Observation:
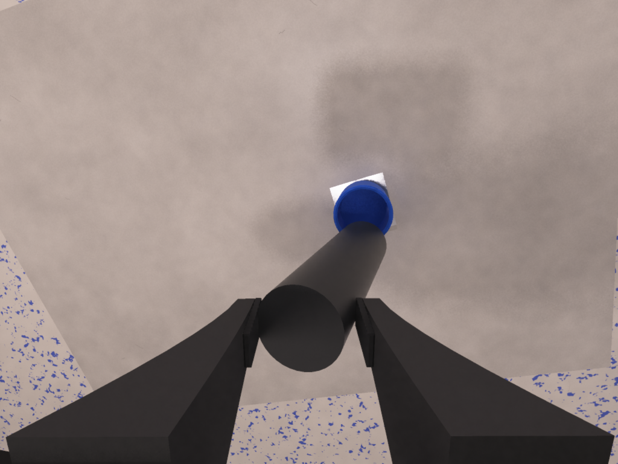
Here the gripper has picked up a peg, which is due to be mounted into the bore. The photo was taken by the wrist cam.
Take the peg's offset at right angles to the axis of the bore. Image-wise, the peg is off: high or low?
Low

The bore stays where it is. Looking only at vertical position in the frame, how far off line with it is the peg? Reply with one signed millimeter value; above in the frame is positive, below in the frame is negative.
-18.1 mm

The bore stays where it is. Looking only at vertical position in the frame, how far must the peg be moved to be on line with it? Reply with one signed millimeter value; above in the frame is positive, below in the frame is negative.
+18.1 mm

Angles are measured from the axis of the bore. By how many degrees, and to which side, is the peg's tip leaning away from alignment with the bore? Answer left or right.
10 degrees, right

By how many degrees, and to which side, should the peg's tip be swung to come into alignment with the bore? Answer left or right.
10 degrees, left
